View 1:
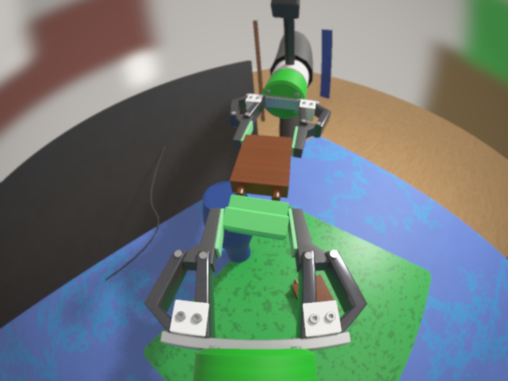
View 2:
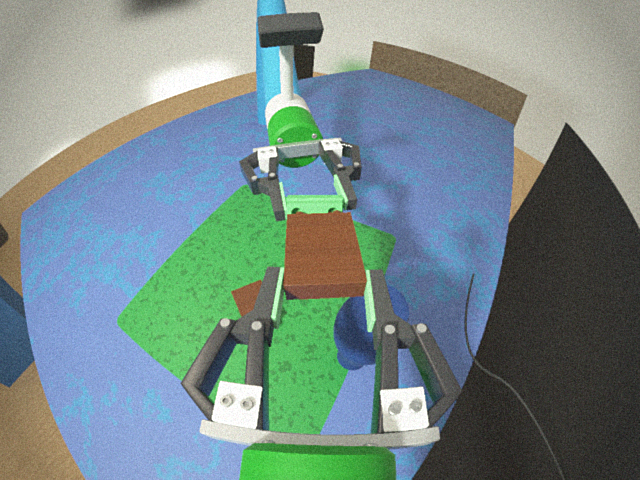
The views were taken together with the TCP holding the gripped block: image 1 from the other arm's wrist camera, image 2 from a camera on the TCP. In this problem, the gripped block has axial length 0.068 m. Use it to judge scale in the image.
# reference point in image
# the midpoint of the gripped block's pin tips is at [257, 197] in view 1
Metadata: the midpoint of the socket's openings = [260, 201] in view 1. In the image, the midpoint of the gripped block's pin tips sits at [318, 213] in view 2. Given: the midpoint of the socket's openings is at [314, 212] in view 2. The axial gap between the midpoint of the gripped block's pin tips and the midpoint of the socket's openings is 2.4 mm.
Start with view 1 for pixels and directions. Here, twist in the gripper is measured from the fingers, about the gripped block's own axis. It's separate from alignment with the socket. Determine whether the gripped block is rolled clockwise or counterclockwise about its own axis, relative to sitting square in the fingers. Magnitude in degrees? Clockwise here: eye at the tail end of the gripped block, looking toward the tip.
Clockwise, 0.2°
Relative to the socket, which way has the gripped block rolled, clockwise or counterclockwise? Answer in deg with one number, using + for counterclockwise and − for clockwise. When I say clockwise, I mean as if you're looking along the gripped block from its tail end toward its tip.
+0.5
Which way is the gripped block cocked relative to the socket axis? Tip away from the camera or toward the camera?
Toward
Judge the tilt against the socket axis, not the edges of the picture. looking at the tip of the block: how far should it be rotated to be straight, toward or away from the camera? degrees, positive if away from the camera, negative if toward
+20.9°
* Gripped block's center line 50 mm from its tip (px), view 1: [266, 153]
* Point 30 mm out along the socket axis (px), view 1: [267, 163]
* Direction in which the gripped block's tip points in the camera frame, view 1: [-0.17, 0.76, -0.63]
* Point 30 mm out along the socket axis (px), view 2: [314, 226]
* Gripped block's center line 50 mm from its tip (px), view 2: [323, 266]
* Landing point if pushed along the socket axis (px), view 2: [318, 212]
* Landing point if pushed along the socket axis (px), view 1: [256, 201]
